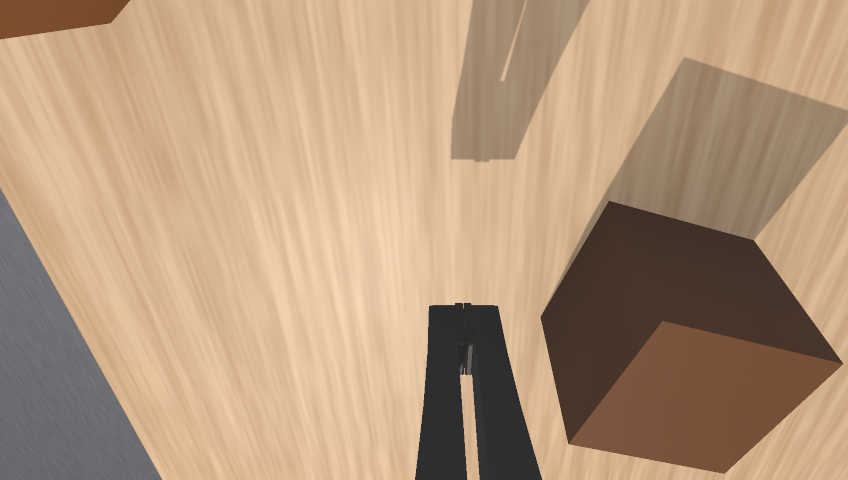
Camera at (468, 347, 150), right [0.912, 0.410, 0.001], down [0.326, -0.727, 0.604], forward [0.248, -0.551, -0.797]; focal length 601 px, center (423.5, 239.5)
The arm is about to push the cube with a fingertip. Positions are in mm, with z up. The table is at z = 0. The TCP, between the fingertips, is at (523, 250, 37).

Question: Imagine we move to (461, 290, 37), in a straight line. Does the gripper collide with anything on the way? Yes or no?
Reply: No

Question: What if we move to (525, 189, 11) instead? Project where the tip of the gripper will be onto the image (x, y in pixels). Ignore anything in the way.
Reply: (385, 381)

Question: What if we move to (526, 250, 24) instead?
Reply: (468, 289)

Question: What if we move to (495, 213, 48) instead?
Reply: (310, 407)

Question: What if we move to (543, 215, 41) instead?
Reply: (470, 426)

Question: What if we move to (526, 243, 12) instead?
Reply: (456, 278)
